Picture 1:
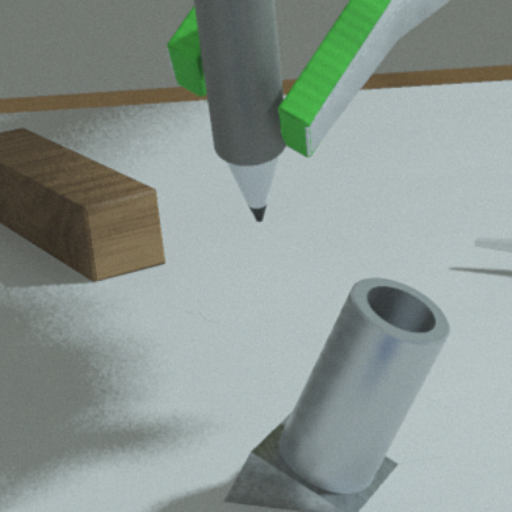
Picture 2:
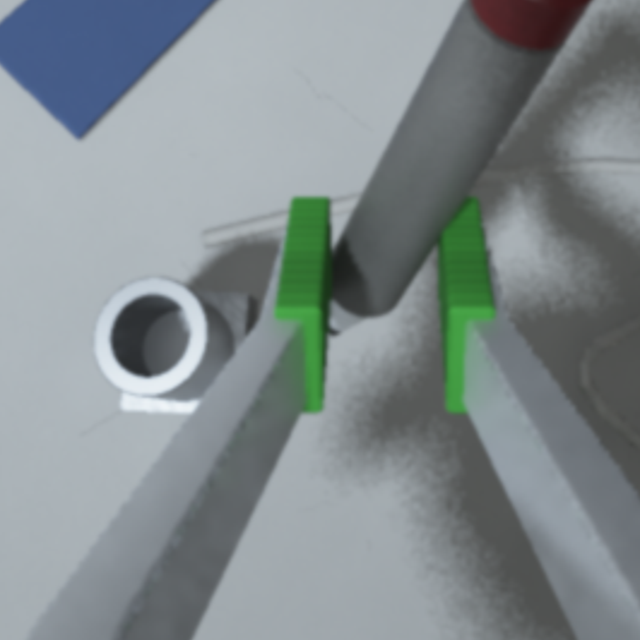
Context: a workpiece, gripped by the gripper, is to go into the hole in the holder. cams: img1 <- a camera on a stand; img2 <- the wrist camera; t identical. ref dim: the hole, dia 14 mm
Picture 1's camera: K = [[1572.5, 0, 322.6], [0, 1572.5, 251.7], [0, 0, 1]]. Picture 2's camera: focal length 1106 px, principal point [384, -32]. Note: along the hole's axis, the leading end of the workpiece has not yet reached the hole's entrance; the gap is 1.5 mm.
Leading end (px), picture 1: [259, 219]
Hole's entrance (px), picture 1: [401, 309]
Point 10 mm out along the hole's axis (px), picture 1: [422, 266]
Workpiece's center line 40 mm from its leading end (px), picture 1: [239, 46]
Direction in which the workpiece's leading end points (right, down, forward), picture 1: [0.06, 0.73, 0.69]
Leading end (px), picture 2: [332, 333]
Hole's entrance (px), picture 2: [150, 335]
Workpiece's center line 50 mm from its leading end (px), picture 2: [426, 171]
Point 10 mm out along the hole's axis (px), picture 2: [138, 330]
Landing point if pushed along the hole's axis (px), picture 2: [333, 333]
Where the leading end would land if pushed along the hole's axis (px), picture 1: [256, 226]
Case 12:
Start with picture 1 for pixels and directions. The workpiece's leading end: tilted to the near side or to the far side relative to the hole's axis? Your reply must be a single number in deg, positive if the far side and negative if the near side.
+19
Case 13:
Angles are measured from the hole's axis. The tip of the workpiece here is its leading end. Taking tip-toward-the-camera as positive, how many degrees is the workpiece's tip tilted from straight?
-19 degrees
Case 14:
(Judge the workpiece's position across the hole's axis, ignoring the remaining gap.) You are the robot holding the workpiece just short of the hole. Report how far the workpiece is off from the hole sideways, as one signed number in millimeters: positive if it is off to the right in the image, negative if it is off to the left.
-31.1 mm
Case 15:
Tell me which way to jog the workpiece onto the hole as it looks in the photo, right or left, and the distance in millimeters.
Right, 31.1 millimeters
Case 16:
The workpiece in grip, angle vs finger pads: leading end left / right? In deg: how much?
Right, 17°
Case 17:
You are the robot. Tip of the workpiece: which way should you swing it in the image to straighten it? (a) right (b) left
b
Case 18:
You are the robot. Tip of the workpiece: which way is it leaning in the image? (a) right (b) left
a
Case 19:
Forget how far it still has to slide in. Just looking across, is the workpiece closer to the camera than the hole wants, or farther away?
farther away
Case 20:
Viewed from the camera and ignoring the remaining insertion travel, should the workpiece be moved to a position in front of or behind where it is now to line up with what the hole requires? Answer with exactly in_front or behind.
in_front
